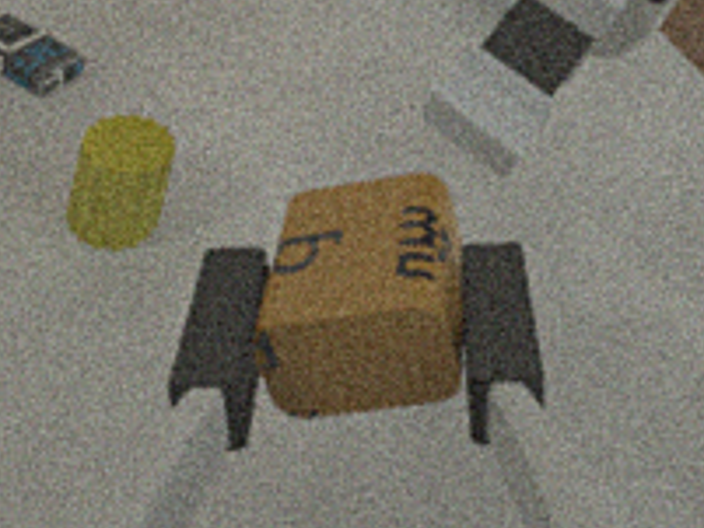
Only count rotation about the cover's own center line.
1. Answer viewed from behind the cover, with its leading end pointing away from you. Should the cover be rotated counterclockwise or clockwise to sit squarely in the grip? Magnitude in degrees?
clockwise, 13°

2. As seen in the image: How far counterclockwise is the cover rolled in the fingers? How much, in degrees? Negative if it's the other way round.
13

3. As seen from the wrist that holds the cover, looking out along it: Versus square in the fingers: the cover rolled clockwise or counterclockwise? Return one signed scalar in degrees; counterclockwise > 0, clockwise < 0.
13
